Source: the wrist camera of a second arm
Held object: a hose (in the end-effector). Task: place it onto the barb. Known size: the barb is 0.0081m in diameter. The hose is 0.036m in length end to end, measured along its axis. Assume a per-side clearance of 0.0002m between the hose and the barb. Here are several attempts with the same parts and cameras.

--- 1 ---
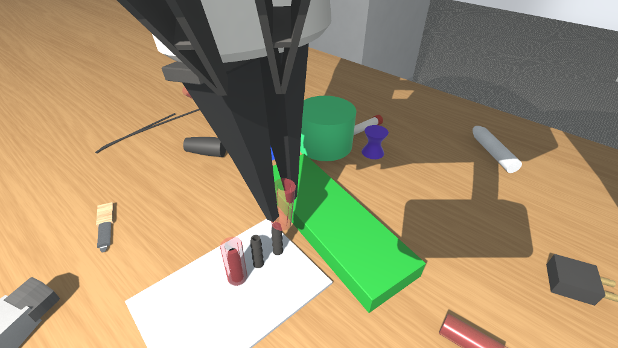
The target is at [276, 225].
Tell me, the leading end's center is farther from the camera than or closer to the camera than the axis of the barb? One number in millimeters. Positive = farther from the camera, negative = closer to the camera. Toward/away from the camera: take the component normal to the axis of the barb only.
-2.7
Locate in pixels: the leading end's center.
[281, 222]
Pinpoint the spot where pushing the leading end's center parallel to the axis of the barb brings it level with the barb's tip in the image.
[281, 228]
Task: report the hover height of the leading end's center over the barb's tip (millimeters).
5.5

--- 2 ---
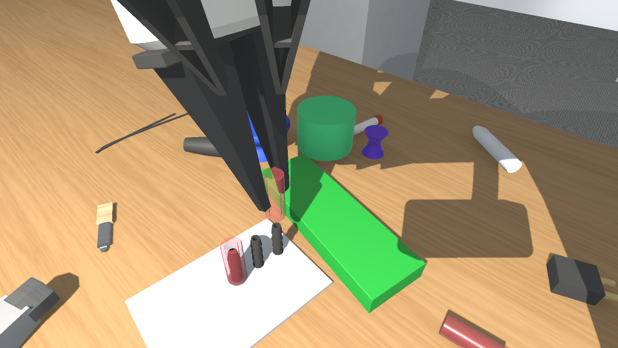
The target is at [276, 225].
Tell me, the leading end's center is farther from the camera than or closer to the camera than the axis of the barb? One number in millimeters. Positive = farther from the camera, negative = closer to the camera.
0.0
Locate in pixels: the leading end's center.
[275, 214]
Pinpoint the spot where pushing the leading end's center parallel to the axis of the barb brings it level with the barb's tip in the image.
[276, 225]
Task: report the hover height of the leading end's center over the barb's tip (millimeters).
11.2

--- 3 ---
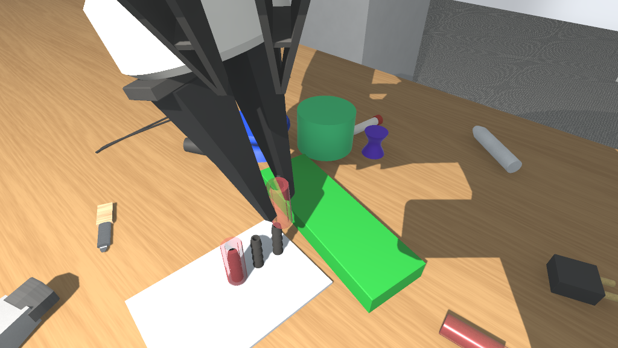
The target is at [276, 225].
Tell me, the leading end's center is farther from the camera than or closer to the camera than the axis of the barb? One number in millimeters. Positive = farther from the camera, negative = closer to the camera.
-3.0
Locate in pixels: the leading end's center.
[282, 220]
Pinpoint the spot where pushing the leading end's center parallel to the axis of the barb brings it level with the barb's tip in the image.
[282, 228]
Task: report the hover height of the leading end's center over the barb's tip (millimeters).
7.8

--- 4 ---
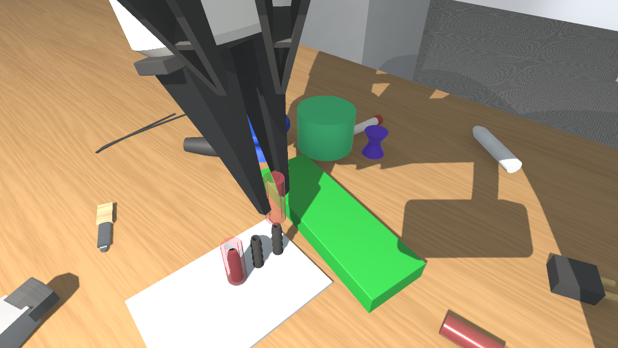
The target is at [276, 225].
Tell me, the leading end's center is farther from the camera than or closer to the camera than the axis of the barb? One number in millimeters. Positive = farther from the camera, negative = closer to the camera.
0.0
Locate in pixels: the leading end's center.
[275, 217]
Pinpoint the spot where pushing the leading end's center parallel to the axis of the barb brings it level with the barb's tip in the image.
[276, 225]
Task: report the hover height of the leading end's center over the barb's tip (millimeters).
8.2

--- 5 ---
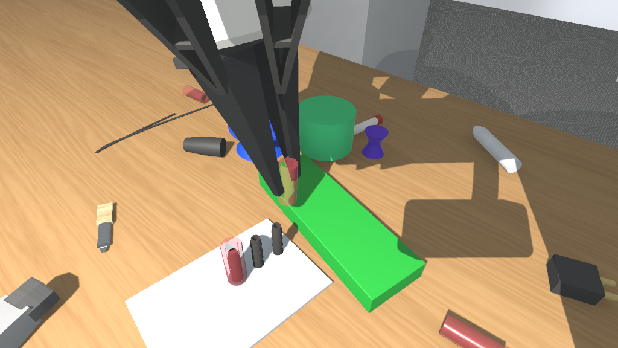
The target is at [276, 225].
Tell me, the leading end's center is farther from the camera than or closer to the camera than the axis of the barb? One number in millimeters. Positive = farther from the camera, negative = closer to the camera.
24.9
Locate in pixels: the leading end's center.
[287, 199]
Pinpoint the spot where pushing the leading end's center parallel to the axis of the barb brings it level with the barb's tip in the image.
[287, 200]
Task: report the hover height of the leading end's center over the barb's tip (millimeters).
0.4
